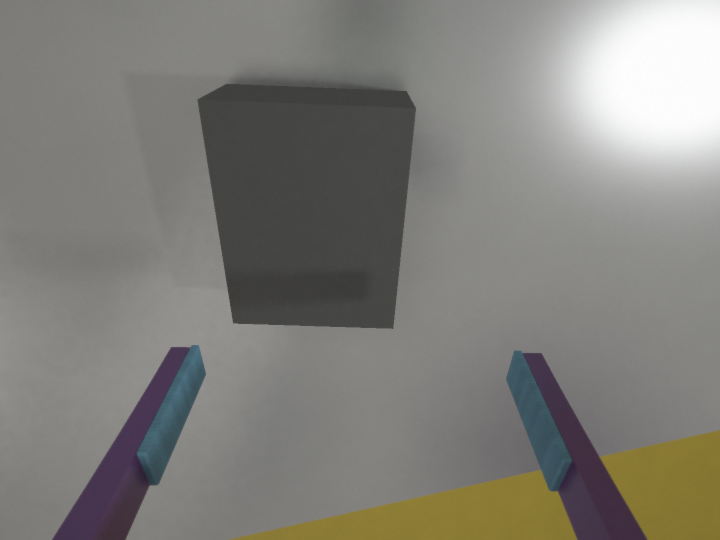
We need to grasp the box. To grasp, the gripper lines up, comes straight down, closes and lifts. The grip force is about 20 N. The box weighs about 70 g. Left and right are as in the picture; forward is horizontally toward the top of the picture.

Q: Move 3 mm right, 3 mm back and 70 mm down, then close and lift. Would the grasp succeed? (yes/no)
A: no
